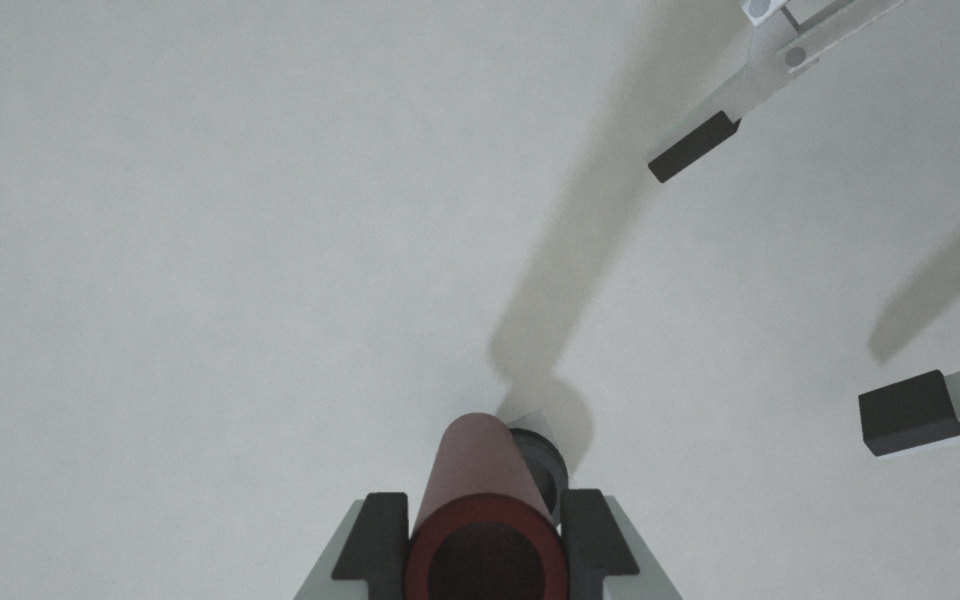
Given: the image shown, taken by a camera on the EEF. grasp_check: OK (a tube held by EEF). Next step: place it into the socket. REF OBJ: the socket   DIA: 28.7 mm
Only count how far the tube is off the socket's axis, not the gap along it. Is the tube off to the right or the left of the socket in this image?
The left

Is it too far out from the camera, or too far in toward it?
Too far in toward the camera, 18 mm.

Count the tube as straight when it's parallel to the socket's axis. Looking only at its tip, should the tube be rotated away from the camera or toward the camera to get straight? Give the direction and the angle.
Toward the camera, 3°

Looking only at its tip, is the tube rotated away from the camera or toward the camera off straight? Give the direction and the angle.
Away from the camera, 3°

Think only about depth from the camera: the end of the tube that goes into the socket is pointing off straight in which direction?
Away from the camera
